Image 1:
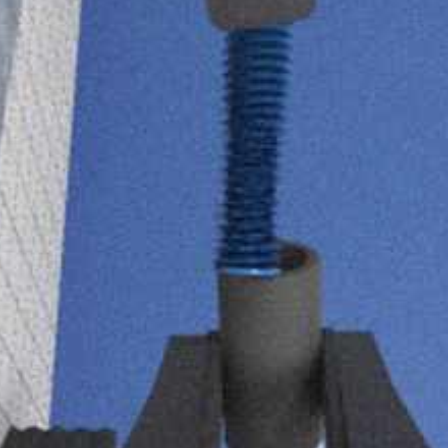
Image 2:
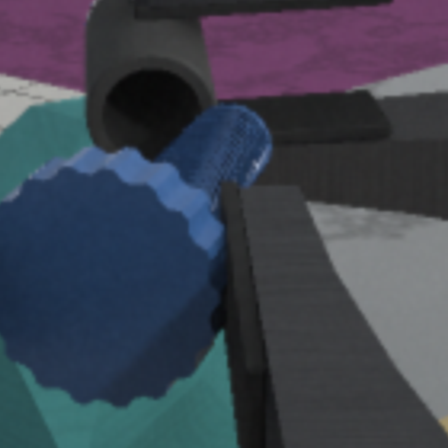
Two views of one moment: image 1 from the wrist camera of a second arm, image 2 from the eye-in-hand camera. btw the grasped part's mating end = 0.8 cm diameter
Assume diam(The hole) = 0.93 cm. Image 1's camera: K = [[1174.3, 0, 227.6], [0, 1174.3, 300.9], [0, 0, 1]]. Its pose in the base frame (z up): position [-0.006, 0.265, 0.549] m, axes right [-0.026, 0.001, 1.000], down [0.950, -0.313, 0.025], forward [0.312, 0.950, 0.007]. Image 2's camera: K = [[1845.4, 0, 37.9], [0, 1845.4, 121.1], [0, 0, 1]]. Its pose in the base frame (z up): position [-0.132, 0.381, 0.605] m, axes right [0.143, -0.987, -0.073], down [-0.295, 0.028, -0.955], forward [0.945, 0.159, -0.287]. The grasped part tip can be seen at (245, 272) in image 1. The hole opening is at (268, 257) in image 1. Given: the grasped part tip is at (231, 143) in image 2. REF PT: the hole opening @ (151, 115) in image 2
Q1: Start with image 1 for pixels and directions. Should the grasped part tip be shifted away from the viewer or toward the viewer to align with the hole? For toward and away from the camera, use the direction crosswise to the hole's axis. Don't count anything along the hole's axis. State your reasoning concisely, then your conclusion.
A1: Image 1: tip at (245, 272), hole at (268, 257)
Image 2: tip at (231, 143), hole at (151, 115)
Let g be the gap along the axis, d the offset away from image 1's camera, and s the offset to the right in image 1
s ≈ -2.7 mm
In image 1 it looks -1.6 mm out along the axis: 0.92 g + 0.39 d = -1.6
In image 2 it looks 7.1 mm across the axis (right is positive): -1.0 d + 0.05 s = 7.1
Solving: g = 1.3 mm, d = -7.2 mm
Answer: Away
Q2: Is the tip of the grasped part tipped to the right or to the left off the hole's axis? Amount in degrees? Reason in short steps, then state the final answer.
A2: Tip at (245, 272)
20 mm back along its center line: (255, 90)
If it were straight, that would be at (239, 96)
The difference has a component of 15.3 px to the right
At about 9.34 px/mm, that's 15.3 / 9.34 = 1.6 mm
Its rear end leans asin(1.6 / 20) = 5° that way, so its tip points to the left
Answer: Left, 5°
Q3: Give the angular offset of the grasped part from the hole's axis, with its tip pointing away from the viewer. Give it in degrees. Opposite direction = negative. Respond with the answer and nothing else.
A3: -19
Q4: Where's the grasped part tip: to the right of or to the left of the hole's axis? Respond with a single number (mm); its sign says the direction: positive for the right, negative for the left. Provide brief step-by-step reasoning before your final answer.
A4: Tip at (245, 272), hole at (268, 257)
Gap along the axis ≈ 1.4 mm
Pushed straight in, it lands at (246, 283)
Its miss has a component of 23.4 px to the left
Scale that way ≈ 8.72 px/mm
Offset = 23.4 / 8.72 = 2.7 mm
Answer: -2.7
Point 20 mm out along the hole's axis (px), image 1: (264, 90)
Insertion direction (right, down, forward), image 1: [0.04, 0.91, 0.42]
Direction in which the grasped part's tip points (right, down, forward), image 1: [-0.05, 0.99, 0.10]
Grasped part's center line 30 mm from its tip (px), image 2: (130, 250)
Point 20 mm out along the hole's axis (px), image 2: (160, 198)
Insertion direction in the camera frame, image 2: [0.02, -0.35, 0.94]
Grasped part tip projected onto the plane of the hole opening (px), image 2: (230, 137)
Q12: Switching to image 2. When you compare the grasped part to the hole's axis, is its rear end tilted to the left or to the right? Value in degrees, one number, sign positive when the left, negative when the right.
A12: +19
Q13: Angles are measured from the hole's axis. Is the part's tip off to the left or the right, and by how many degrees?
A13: The right, 19°
